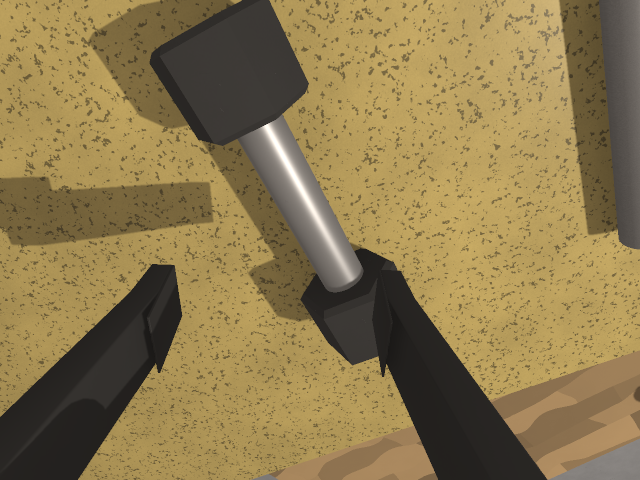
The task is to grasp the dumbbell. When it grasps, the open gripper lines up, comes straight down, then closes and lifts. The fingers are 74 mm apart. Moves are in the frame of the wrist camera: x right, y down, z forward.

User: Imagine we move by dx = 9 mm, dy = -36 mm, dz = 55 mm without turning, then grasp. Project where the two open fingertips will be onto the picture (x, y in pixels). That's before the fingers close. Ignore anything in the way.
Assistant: [232, 207] and [380, 211]

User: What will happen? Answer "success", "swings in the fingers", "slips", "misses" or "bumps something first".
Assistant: slips

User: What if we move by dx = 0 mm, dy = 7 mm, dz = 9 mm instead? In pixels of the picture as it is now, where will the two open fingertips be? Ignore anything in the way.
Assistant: [186, 304] and [372, 309]

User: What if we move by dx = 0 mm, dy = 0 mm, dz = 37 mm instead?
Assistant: [204, 281] and [365, 285]

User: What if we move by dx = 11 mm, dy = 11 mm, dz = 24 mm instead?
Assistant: [222, 311] and [393, 315]

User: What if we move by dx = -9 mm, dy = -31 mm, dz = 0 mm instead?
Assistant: [153, 208] and [350, 213]
